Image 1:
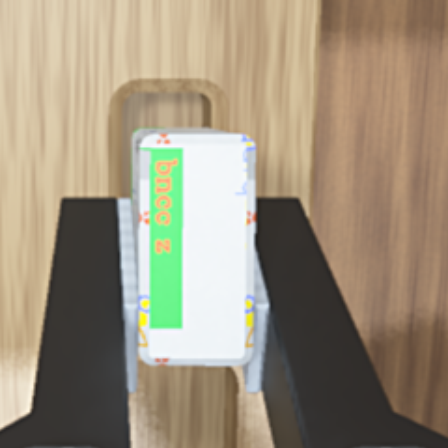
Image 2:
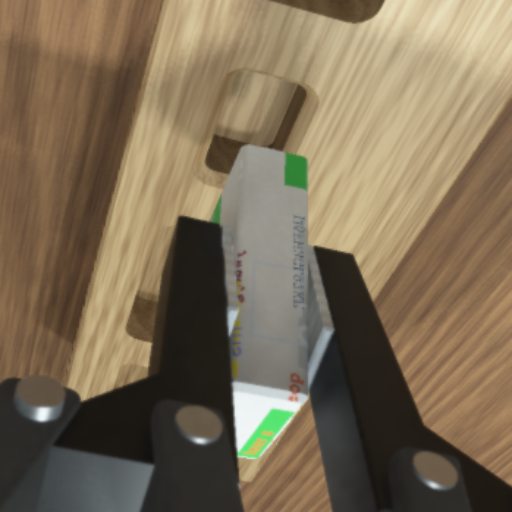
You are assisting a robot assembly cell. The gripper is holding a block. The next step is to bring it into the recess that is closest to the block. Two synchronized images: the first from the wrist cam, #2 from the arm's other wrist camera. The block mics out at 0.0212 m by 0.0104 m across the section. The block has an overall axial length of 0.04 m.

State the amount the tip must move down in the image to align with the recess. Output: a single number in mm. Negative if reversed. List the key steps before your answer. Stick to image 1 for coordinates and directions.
Tip at (172, 212), recess at (168, 177)
Gap along the axis ≈ 14.3 mm
Pushed straight in, it lands at (161, 192)
Its miss has a component of 14.6 px down in the image
Scale that way ≈ 7.17 px/mm
Offset = 14.6 / 7.17 = 2.0 mm
Final answer: -2.0

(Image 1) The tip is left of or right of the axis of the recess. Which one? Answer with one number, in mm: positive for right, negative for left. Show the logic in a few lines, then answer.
Tip at (172, 212), recess at (168, 177)
Gap along the axis ≈ 14.3 mm
Pushed straight in, it lands at (161, 192)
Its miss has a component of 6.8 px left
Scale that way ≈ 7.24 px/mm
Offset = 6.8 / 7.24 = 0.9 mm
Final answer: -0.9

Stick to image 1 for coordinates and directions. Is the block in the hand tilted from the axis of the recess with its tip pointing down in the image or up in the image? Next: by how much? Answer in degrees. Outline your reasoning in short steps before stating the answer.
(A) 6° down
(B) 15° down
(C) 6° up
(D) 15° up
Tip at (172, 212)
30 mm back along its center line: (189, 239)
If it were straight, that would be at (207, 269)
The difference has a component of 29.5 px up in the image
At about 9.78 px/mm, that's 29.5 / 9.78 = 3.0 mm
Its tail end leans asin(3.0 / 30) = 6° that way, so its tip points down in the image
Final answer: A

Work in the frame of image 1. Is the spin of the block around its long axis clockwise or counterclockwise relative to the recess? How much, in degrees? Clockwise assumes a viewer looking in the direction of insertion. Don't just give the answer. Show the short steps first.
Across its tip, its midline runs from (138, 212) to (207, 212)
Matched to the recess, that would run from (138, 212) to (207, 212)
So it's rolled about 0°
Final answer: 0°

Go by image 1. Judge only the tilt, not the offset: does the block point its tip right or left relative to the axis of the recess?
Right

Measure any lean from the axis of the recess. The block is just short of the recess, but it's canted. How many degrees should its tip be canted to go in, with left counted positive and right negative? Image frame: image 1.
+3°
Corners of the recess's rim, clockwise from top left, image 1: (123, 93), (214, 93), (211, 259), (122, 260)
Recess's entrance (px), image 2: (252, 137)
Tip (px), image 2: (256, 189)
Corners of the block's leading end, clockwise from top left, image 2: (247, 143), (302, 155), (264, 229), (214, 219)
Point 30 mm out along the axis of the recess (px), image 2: (239, 271)
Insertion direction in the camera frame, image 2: [0.12, -0.74, 0.66]
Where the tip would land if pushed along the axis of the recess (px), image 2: (261, 130)

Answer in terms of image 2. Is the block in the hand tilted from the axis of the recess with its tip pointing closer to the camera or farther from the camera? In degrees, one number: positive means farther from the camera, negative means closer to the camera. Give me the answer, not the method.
-6

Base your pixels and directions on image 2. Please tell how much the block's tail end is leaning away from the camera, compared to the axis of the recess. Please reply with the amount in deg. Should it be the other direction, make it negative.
6
